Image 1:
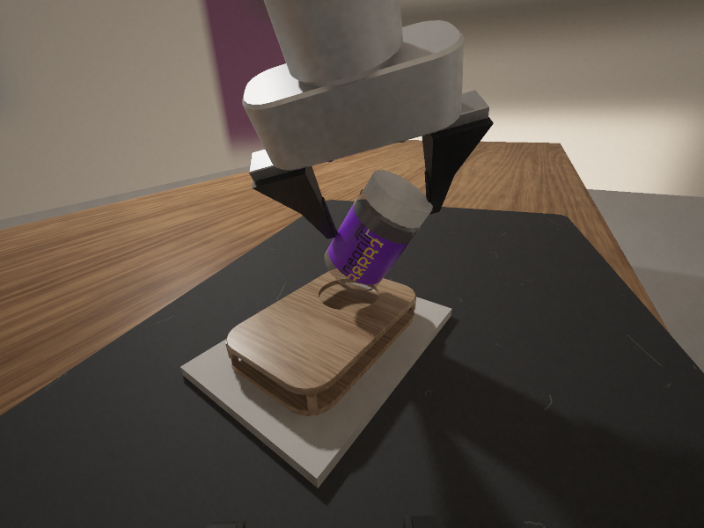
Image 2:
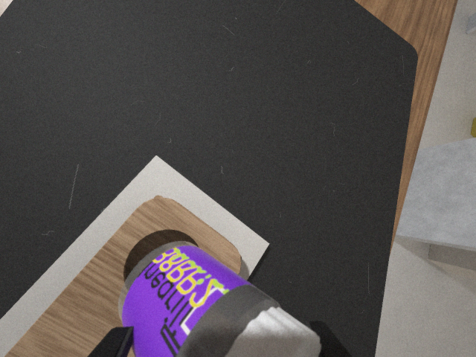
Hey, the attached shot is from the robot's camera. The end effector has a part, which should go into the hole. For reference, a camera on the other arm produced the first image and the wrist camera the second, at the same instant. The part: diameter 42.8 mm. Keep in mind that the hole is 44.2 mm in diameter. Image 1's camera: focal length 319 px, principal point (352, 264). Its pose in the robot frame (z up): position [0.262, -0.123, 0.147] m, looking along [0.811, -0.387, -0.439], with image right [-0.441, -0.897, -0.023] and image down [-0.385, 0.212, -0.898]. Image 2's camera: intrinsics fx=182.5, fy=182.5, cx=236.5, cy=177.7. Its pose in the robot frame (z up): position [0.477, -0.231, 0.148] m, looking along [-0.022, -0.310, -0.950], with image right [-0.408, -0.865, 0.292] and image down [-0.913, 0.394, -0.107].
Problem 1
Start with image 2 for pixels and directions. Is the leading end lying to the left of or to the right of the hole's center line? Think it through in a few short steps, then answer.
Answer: Leading end at (166, 282), hole at (165, 267)
Gap along the axis ≈ 19.5 mm
Pushed straight in, it lands at (169, 268)
Its miss has a component of 4.0 px to the right
Scale that way ≈ 1.75 px/mm
Offset = 4.0 / 1.75 = 2.3 mm
So: right
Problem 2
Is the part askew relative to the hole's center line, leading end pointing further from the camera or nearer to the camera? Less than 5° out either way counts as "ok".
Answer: nearer
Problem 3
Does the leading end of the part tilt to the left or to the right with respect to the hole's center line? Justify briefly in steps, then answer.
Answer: Leading end at (166, 282)
30 mm back along its center line: (200, 322)
If it were straight, that would be at (160, 319)
The difference has a component of 42.0 px to the right
At about 2.81 px/mm, that's 42.0 / 2.81 = 14.9 mm
Its back end leans asin(14.9 / 30) = 30° that way, so its leading end points to the left
So: left
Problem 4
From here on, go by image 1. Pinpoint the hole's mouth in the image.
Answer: (348, 293)
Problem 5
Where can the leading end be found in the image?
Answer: (351, 269)
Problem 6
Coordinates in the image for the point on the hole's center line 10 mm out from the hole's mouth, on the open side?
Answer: (348, 281)
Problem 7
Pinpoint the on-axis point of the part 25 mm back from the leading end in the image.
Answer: (368, 243)
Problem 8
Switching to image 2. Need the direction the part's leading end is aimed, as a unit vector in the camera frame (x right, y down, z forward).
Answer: [-0.70, -0.12, 0.70]
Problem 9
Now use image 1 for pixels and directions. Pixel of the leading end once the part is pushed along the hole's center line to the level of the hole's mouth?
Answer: (351, 293)
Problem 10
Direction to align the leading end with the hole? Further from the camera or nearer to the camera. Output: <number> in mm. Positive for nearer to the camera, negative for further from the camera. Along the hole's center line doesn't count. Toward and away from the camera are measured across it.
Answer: -0.7
